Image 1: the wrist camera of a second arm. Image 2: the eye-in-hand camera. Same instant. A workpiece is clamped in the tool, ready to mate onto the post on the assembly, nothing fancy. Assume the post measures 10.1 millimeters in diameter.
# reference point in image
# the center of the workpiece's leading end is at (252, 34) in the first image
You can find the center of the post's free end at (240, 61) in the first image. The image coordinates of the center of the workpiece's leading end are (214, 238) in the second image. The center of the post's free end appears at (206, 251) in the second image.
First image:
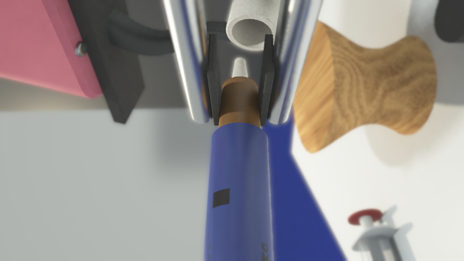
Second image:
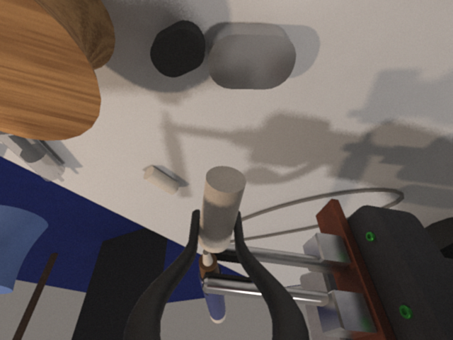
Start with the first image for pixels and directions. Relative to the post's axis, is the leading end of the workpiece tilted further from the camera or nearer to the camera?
Further
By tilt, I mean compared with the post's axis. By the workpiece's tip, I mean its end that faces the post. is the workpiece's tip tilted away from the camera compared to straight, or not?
yes
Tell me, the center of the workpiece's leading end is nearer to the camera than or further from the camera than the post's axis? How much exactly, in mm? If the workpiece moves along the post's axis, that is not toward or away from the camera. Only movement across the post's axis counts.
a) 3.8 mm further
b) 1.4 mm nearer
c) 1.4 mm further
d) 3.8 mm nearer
d
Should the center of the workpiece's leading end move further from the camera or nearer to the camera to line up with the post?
Further
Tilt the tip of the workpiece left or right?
Right
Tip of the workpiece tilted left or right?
Left
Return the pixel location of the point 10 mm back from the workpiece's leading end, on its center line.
(256, 7)
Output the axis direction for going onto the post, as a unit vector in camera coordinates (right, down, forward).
[-0.02, 0.79, -0.61]
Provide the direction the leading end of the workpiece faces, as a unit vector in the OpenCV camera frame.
[-0.17, 0.87, -0.46]
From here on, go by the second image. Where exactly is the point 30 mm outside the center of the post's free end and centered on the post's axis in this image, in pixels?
(199, 216)
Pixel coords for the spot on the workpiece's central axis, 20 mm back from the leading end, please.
(220, 208)
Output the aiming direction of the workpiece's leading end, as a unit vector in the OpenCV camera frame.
[-0.13, 0.80, 0.58]
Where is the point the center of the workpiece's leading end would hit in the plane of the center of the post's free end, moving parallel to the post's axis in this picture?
(214, 245)
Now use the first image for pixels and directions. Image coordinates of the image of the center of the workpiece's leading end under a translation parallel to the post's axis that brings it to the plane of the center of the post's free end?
(252, 50)
